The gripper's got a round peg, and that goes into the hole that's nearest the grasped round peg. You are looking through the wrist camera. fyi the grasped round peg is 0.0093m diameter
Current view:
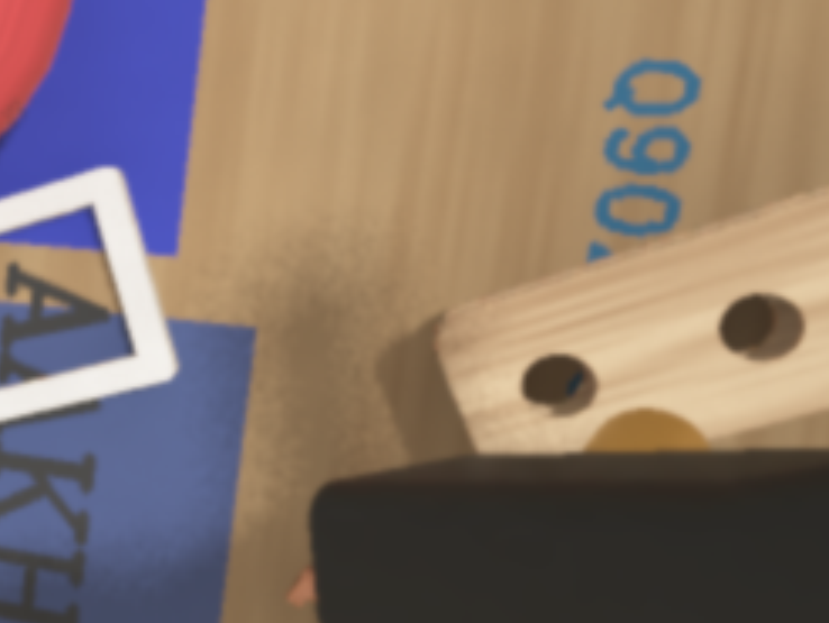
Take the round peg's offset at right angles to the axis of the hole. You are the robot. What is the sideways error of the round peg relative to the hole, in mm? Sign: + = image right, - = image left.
-1 mm

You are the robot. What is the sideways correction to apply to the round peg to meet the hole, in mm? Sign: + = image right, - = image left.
+1 mm

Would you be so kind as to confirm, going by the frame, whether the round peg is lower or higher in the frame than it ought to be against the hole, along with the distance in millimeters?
Higher, 2 mm

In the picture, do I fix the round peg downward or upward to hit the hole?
Fix it downward in the picture.

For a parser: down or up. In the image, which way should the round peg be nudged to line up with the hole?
down
